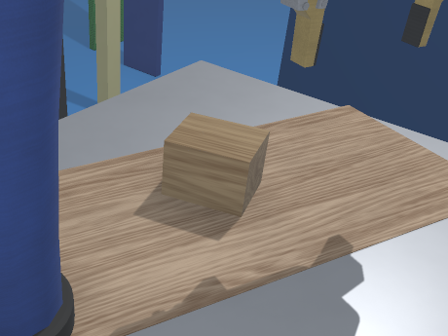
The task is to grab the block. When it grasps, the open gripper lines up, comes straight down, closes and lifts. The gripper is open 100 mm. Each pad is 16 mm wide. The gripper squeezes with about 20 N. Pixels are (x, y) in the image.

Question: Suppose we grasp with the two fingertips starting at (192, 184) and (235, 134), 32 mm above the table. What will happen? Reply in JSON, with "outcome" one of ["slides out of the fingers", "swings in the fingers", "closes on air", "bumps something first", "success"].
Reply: {"outcome": "success"}
